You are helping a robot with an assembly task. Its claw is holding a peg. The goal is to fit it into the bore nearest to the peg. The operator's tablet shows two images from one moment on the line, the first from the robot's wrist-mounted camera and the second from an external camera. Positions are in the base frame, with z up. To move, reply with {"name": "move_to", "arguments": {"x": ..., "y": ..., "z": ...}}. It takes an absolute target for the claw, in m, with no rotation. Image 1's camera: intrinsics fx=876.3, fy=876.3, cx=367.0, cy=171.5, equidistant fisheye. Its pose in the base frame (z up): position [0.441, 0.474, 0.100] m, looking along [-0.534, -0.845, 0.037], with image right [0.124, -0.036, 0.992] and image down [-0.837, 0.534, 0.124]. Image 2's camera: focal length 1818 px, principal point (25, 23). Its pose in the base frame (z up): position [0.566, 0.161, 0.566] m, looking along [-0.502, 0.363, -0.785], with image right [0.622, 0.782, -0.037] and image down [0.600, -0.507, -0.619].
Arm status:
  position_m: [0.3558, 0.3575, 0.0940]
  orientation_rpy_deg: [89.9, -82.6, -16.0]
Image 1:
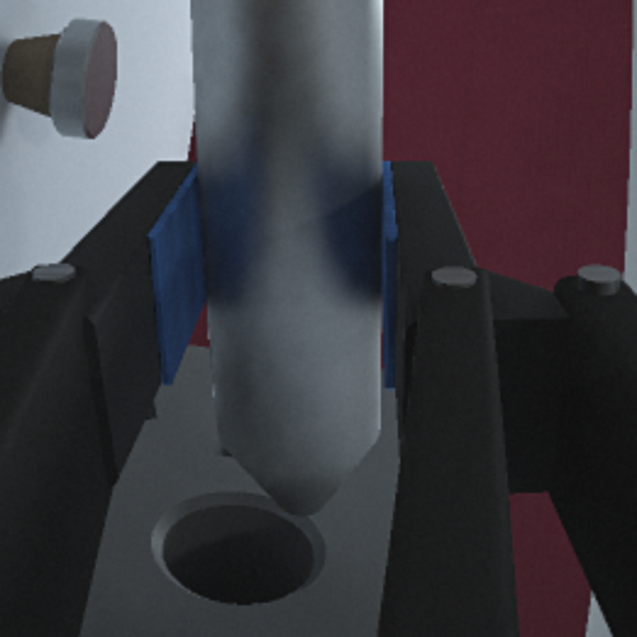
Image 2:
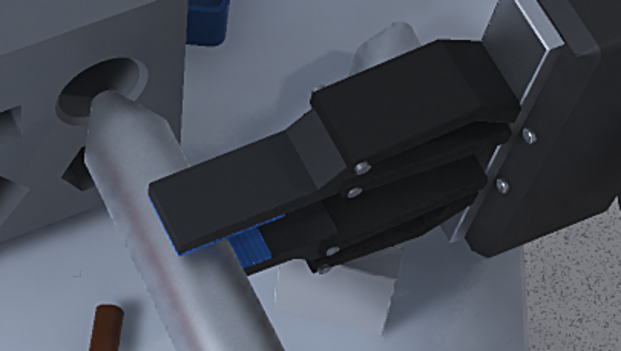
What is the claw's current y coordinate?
0.3575 m
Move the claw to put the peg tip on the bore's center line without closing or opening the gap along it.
{"name": "move_to", "arguments": {"x": 0.3568, "y": 0.3609, "z": 0.0831}}
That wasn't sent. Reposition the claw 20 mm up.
{"name": "move_to", "arguments": {"x": 0.3558, "y": 0.3575, "z": 0.1140}}
